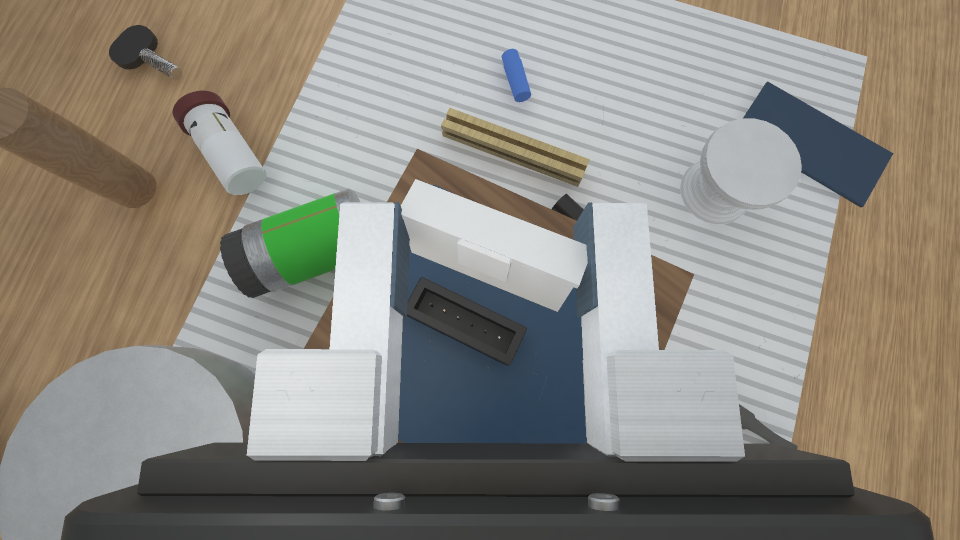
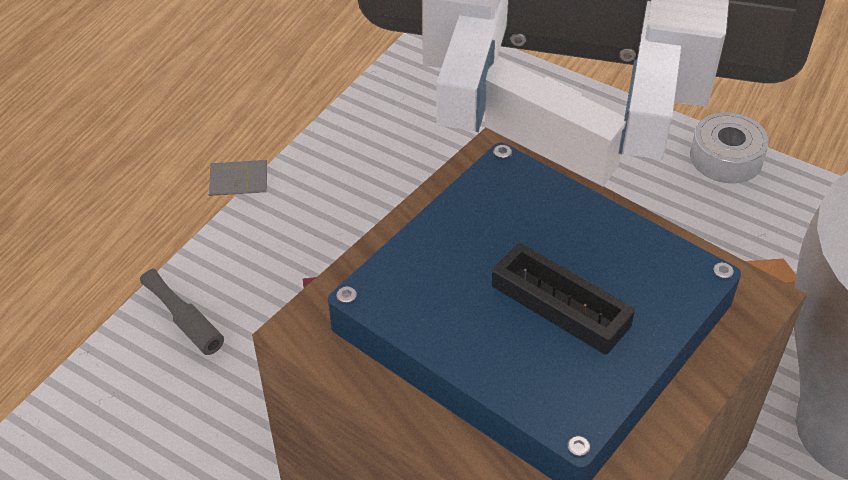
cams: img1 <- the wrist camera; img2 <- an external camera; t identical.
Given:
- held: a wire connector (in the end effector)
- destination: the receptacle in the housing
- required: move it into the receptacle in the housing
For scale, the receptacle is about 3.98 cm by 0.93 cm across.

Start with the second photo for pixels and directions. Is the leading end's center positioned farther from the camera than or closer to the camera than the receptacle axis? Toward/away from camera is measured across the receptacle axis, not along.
Closer

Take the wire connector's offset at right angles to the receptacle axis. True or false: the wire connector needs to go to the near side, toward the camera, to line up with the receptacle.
False

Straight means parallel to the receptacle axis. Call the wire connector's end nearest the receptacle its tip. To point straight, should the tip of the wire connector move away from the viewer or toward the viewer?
toward

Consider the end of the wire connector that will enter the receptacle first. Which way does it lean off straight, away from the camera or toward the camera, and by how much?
Away from the camera, 8°

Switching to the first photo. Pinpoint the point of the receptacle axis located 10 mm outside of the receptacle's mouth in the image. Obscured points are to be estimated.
x=463, y=316

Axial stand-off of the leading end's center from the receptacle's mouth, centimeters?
6.72 cm

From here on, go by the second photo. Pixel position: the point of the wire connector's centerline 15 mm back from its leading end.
x=552, y=112

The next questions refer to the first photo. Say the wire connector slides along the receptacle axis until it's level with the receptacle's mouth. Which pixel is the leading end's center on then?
x=486, y=307

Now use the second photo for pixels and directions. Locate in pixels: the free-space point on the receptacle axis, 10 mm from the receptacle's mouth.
x=565, y=269

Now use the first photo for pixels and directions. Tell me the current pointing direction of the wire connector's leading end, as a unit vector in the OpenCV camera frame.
[-0.02, 0.36, 0.93]

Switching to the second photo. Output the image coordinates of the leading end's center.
x=550, y=146

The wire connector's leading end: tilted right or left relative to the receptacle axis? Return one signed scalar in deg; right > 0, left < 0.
2

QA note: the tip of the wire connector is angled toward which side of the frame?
Right

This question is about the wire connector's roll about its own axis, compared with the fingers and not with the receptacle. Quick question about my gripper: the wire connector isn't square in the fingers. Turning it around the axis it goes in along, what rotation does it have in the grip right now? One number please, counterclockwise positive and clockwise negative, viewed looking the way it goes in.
-23°

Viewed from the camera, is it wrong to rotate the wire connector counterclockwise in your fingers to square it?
No

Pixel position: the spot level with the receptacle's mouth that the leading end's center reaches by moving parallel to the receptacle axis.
x=534, y=295

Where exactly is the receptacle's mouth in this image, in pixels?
x=562, y=288

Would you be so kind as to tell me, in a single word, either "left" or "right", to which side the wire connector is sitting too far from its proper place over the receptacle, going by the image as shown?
left

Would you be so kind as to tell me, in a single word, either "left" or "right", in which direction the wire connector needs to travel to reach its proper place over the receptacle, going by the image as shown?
right

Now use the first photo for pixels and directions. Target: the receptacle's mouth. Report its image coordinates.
x=464, y=320

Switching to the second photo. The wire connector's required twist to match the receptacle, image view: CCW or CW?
CW

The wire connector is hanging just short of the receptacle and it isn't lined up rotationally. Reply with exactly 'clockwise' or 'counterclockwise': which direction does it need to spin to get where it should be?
clockwise

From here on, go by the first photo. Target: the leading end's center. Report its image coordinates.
x=489, y=267

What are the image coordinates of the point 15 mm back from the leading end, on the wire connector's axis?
x=492, y=242

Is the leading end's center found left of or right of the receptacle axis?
Right

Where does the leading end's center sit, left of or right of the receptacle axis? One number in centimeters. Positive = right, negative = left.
0.85
